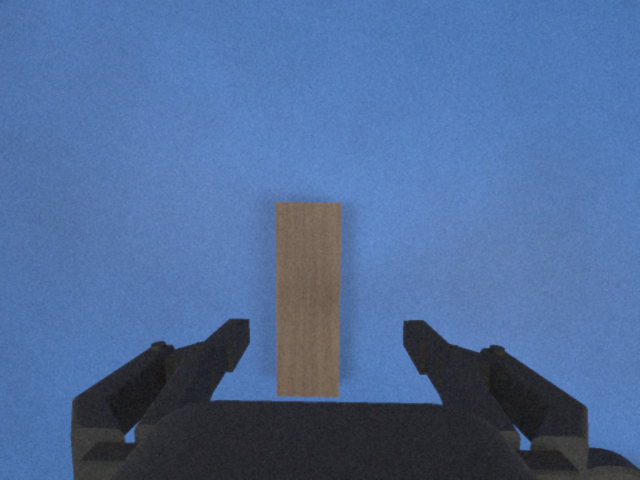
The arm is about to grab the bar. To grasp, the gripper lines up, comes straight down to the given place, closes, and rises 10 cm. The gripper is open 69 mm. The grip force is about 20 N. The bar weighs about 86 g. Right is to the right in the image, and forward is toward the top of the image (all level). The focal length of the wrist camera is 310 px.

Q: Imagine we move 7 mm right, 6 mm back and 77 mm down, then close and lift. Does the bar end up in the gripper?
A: No

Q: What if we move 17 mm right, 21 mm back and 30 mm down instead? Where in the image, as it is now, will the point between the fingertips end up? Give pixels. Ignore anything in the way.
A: (356, 348)

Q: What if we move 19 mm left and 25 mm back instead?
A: (285, 384)
